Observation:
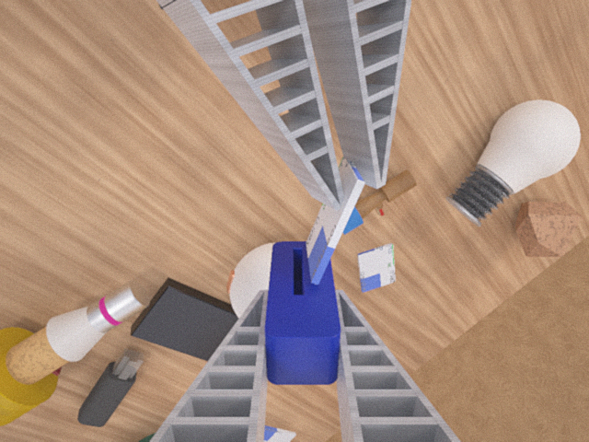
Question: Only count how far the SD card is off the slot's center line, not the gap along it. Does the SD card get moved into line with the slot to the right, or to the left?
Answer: left
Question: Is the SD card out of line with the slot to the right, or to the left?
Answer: right
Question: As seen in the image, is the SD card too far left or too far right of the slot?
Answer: Too far right
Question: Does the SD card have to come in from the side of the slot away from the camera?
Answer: Yes
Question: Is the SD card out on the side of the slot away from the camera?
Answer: Yes
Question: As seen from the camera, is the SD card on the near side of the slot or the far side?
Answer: far
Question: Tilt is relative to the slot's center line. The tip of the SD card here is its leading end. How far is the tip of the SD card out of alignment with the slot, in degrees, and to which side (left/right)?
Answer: 20 degrees, left
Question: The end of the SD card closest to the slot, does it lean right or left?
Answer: It leans left.
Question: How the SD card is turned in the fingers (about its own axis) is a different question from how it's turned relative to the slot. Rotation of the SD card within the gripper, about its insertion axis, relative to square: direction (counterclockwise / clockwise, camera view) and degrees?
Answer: clockwise, 31°
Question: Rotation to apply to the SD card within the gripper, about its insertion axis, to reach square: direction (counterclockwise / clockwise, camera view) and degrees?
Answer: counterclockwise, 31°
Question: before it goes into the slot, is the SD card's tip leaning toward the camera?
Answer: yes
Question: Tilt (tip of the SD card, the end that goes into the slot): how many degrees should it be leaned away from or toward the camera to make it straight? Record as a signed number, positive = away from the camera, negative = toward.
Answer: 4°
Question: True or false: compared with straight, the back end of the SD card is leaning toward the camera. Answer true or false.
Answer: false
